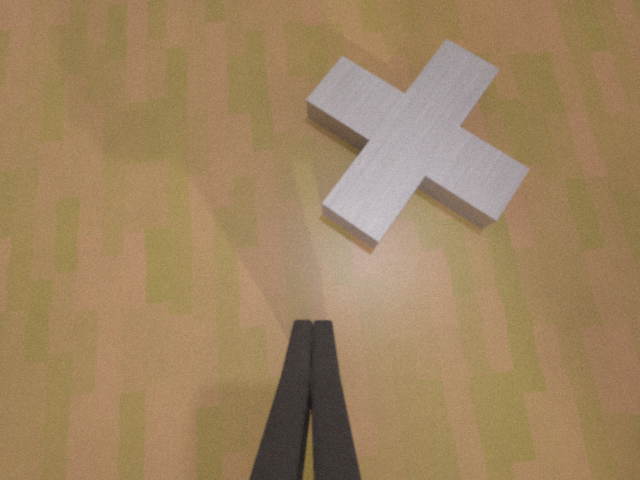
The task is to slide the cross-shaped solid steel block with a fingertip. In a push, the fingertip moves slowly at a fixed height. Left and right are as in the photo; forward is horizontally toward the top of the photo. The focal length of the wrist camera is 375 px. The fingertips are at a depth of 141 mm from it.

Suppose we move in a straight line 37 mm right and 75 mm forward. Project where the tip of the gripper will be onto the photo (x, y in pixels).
(402, 156)

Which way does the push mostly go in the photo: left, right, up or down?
up

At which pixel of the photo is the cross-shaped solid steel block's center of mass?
(411, 141)

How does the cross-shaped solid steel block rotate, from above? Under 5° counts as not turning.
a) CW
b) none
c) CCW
b

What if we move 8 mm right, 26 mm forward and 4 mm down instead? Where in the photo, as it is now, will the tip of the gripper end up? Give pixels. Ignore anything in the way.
(333, 272)

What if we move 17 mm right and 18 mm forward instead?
(356, 291)

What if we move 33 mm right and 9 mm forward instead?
(399, 316)
